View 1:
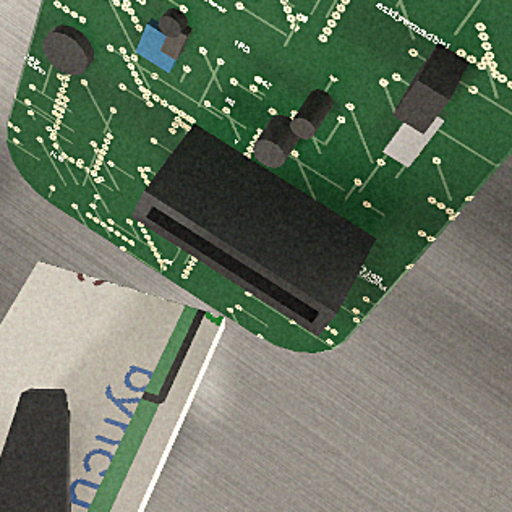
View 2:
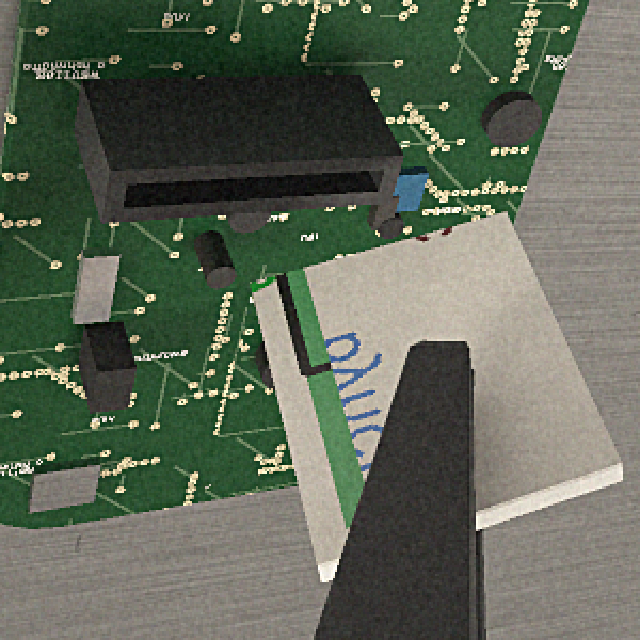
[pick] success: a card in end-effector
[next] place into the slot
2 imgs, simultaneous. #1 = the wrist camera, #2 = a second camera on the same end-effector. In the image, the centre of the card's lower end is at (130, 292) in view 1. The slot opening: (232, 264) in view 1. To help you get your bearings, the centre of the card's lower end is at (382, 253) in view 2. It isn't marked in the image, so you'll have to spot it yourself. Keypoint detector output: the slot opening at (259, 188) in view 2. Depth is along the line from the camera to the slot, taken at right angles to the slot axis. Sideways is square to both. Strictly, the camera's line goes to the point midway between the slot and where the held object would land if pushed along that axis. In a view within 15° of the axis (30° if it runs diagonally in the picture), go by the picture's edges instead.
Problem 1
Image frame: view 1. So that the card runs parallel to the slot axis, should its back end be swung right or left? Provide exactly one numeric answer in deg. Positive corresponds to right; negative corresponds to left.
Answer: -6
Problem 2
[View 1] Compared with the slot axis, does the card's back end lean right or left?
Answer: Right
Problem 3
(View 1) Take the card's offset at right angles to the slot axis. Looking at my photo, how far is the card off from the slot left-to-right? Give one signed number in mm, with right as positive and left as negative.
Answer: -8 mm
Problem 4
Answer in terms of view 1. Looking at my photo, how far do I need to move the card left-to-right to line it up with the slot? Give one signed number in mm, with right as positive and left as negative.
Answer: +8 mm
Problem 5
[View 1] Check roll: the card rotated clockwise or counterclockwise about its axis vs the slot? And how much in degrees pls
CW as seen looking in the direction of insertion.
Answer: Counterclockwise, 20°
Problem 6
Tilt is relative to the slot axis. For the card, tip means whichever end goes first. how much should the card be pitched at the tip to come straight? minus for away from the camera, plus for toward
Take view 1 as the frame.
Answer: -2°
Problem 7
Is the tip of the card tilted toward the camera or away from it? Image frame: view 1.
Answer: toward
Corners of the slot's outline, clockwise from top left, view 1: (151, 205), (320, 312), (311, 323), (145, 217)
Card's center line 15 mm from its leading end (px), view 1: (76, 396)
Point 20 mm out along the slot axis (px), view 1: (156, 384)
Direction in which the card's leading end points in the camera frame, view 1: [0.35, -0.70, 0.63]
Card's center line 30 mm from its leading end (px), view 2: (469, 502)
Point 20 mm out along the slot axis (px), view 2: (321, 336)
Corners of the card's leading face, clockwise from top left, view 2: (249, 281), (505, 210), (507, 226), (254, 298)
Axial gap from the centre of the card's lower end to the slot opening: 11 mm
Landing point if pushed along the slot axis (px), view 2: (345, 177)
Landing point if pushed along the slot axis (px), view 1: (173, 230)
